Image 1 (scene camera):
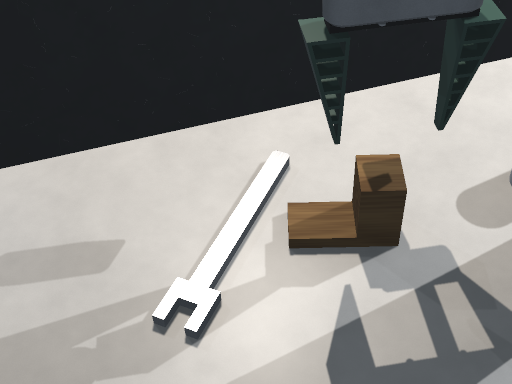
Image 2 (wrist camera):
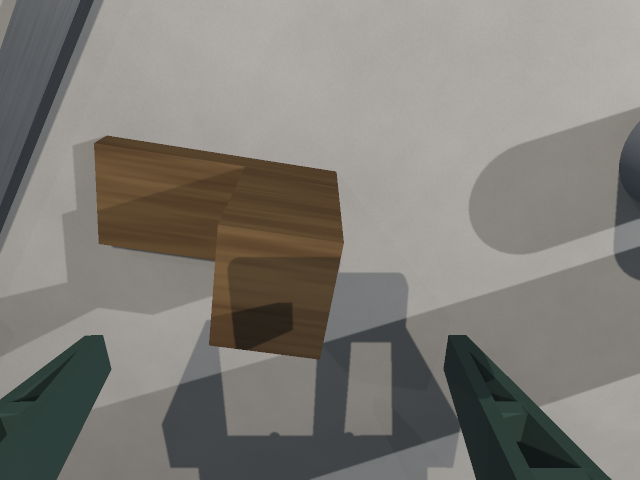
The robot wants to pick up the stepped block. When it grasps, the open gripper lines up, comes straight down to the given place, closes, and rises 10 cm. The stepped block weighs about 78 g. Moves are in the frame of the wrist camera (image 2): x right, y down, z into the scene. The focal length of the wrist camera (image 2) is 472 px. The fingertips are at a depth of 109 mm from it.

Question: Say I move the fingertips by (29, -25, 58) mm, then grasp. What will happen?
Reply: A finger hits the stepped block on the way in.

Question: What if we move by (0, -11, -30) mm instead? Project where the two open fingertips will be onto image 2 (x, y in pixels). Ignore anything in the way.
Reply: (28, 329) and (492, 329)

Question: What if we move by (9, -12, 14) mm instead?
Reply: (166, 292) and (465, 292)

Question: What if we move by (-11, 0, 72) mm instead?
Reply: (163, 307) and (366, 307)

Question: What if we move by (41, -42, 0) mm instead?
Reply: (283, 169) and (622, 169)

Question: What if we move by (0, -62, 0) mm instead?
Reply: (107, 82) and (445, 81)
